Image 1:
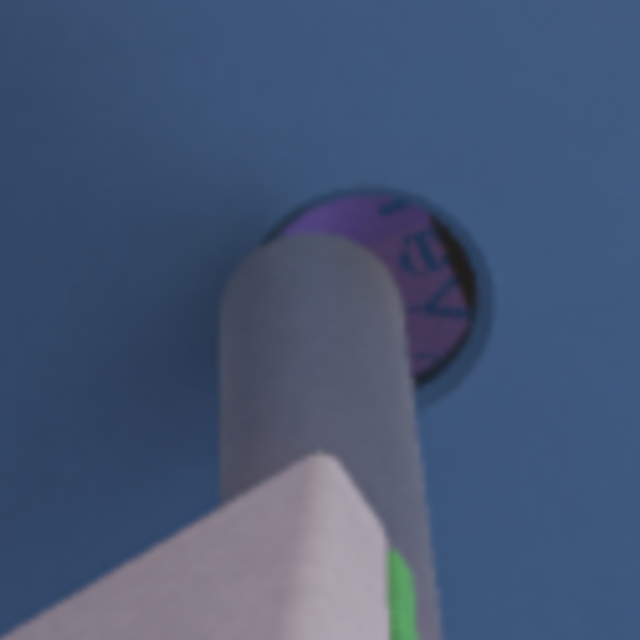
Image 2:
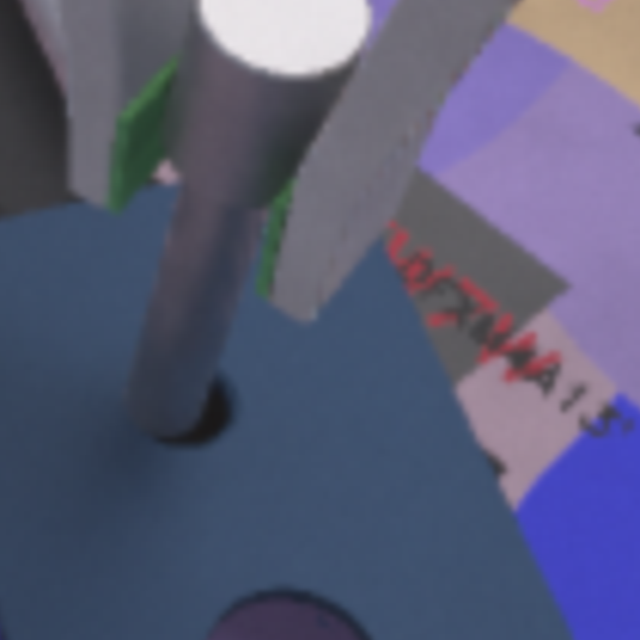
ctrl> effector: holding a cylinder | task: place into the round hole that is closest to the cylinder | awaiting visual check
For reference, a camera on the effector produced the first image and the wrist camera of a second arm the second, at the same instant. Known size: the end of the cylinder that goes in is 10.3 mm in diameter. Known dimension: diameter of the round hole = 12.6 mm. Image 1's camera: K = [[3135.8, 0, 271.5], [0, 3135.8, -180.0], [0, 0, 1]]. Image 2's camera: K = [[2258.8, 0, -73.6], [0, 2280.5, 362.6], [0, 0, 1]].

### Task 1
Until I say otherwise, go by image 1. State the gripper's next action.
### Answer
Tilt the cylinder's tail end 3.4 deg closer to the camera, pivoting on its tip. Shift the cylinder 3.3 mm right. Then push it straight in.

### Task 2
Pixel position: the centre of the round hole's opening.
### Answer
[368, 305]

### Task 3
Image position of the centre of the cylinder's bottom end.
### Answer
[311, 316]

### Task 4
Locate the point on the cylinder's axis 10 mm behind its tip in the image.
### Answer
[316, 400]

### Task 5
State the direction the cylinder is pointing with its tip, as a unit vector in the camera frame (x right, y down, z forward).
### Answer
[-0.02, -0.30, 0.95]

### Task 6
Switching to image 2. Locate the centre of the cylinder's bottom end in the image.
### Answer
[162, 401]

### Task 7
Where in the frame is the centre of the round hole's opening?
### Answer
[184, 401]

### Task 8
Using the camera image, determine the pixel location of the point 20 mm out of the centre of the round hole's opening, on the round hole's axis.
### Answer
[202, 312]

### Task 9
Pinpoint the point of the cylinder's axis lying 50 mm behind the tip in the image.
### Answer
[234, 169]

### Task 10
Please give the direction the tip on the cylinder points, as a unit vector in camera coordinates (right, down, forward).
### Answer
[-0.07, 0.52, 0.85]

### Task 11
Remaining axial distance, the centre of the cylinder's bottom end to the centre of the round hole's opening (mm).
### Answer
1.8 mm

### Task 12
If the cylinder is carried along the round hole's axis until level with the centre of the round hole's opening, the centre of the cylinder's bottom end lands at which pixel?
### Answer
[161, 408]

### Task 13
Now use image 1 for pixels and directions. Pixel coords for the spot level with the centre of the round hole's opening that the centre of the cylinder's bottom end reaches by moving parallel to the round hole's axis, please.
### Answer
[311, 303]
